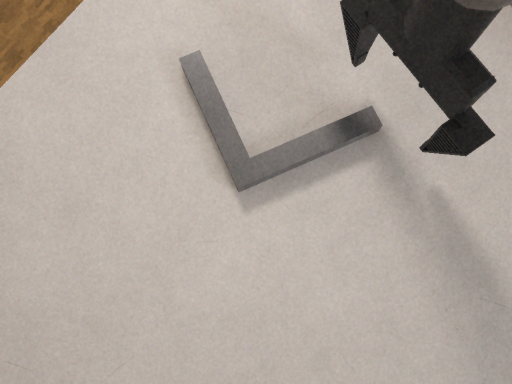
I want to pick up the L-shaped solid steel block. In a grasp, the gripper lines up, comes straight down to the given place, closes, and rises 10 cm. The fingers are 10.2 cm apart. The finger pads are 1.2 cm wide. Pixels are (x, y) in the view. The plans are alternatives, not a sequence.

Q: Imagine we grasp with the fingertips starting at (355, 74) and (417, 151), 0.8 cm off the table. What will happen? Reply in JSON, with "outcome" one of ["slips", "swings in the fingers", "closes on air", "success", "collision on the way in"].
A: {"outcome": "closes on air"}

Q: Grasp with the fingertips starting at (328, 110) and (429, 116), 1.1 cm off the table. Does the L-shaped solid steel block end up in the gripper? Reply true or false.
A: false

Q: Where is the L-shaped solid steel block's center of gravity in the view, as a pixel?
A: (264, 131)
